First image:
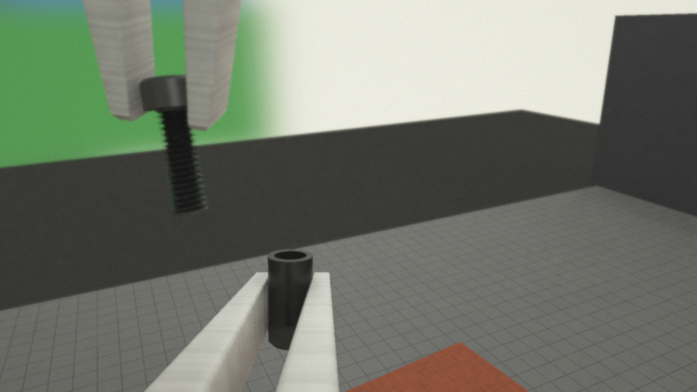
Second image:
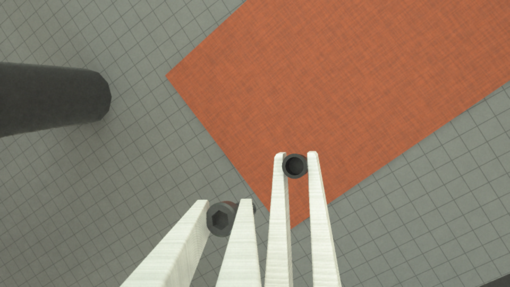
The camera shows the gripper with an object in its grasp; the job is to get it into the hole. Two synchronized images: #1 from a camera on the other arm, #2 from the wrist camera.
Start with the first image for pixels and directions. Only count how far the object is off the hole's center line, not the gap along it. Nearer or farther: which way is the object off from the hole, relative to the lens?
Nearer

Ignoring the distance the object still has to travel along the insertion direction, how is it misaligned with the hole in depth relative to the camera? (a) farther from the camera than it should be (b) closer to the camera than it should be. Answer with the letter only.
b

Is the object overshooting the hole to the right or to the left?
left

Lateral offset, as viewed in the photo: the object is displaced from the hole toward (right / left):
Left

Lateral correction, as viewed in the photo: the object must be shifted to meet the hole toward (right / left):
Right

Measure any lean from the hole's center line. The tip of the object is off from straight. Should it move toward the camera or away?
away

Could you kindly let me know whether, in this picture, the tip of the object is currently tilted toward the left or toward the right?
The tip is tilted toward the right.

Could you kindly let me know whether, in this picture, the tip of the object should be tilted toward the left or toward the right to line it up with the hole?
The tip should be tilted toward the left.

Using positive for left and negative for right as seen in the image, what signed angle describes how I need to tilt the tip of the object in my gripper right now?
7°
